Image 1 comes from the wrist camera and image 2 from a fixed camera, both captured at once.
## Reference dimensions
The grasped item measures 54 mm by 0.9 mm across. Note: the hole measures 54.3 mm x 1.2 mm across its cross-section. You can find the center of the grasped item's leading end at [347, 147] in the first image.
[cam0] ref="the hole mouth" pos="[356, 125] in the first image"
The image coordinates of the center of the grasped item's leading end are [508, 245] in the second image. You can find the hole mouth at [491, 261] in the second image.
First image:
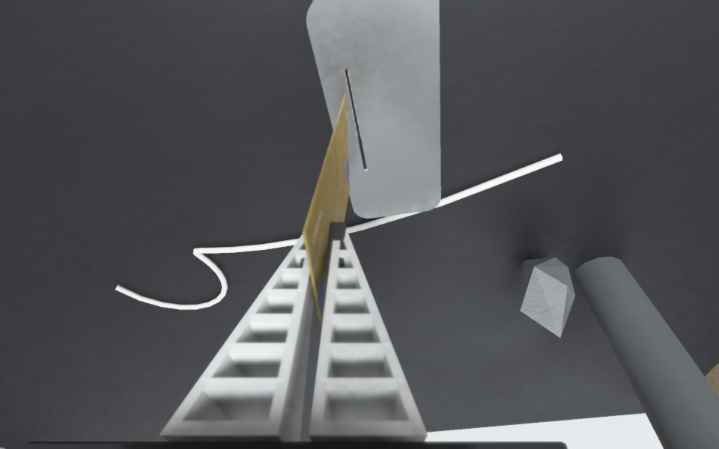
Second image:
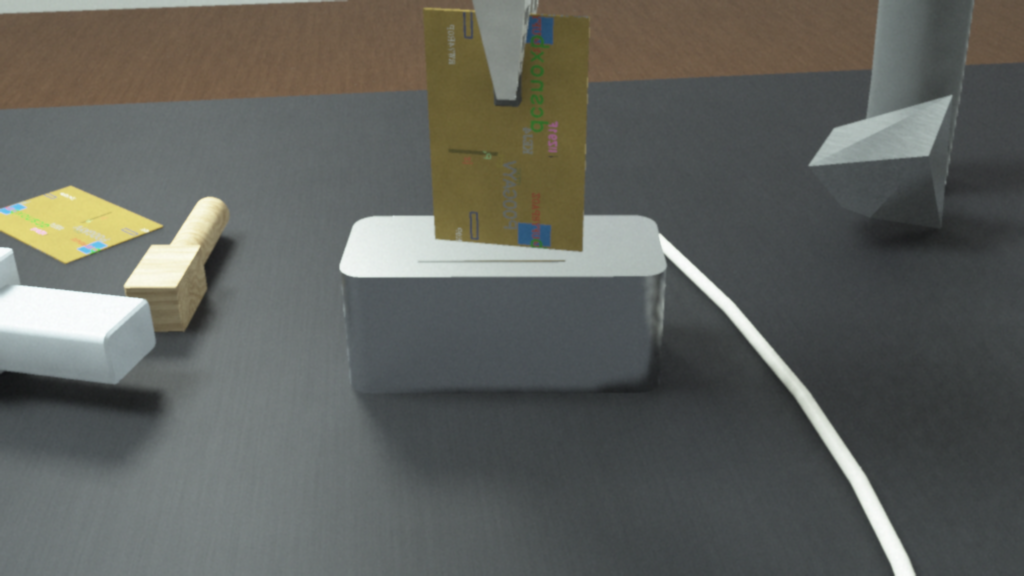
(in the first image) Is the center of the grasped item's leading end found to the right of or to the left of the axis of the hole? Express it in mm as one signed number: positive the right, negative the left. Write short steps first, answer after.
Tip at [347, 147], hole at [356, 125]
Gap along the axis ≈ 9.2 mm
Pushed straight in, it lands at [348, 138]
Its miss has a component of 8.2 px to the left
Scale that way ≈ 1.95 px/mm
Offset = 8.2 / 1.95 = 4.2 mm
Answer: -4.2
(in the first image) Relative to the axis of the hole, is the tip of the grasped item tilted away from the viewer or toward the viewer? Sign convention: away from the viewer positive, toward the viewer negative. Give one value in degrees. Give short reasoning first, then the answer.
Tip at [347, 147]
50 mm back along its center line: [332, 215]
If it were straight, that would be at [343, 213]
The difference has a component of 2.3 px away from the viewer
At about 1.9 px/mm, that's 2.3 / 1.9 = 1.2 mm
Its back end leans asin(1.2 / 50) = 1° that way, so its tip points toward the viewer
Answer: -1
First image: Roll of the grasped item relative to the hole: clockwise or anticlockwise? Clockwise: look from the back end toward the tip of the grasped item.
clockwise
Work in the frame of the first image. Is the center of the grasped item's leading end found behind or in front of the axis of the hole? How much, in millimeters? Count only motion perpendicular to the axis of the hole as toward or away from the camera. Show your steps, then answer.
The first image: tip at [347, 147], hole at [356, 125]
The second image: tip at [508, 245], hole at [491, 261]
Let g be the gap along the axis, d the offset away from the first image's camera, and s the offset to the right in the first image
s ≈ -4.2 mm
In the first image it looks 10.9 mm out along the axis: 0.45 g + 0.89 d + 0.02 s = 10.9
In the second image it looks 5.6 mm out along the axis: 0.9 g - 0.12 d + 0.42 s = 5.6
Solving: g = 9.2 mm, d = 7.7 mm
Answer: behind, 7.7 mm
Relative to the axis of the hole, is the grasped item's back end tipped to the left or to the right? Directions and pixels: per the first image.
left
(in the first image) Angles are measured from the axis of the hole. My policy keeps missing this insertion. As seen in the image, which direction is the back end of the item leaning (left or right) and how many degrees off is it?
Left, 5 degrees
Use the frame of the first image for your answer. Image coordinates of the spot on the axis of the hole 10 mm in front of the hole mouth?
[356, 134]
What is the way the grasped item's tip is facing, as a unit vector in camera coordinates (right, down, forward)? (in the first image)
[0.09, -0.70, 0.71]
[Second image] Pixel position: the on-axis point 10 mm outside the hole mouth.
[490, 236]
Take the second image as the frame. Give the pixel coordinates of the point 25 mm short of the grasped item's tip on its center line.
[507, 183]
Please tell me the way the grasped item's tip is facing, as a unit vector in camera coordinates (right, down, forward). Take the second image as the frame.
[0.01, 0.84, 0.54]
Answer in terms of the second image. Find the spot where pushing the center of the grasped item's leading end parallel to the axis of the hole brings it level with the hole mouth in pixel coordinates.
[508, 268]
